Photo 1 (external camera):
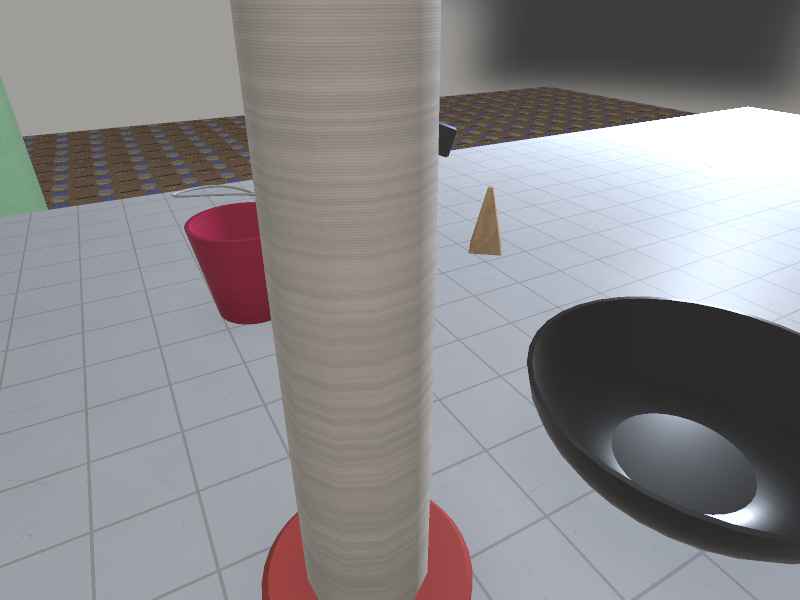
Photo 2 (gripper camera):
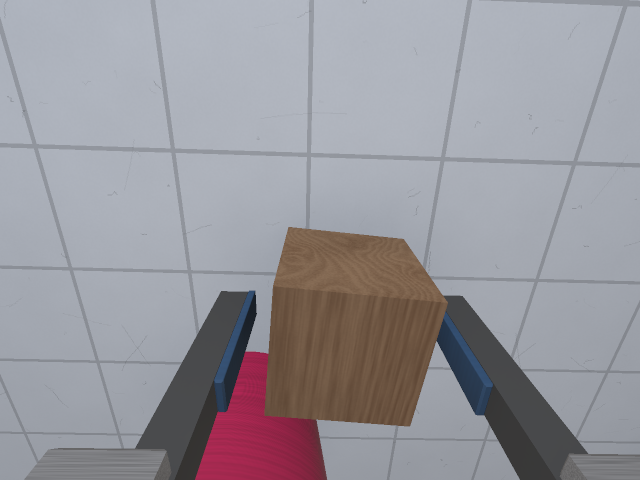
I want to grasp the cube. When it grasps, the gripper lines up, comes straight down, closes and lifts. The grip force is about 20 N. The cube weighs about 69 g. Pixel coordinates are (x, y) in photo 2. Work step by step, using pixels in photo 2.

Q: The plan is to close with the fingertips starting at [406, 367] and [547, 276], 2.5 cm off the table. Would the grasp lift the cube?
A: Way in: a finger hits the cube at [413, 412].
Answer: No
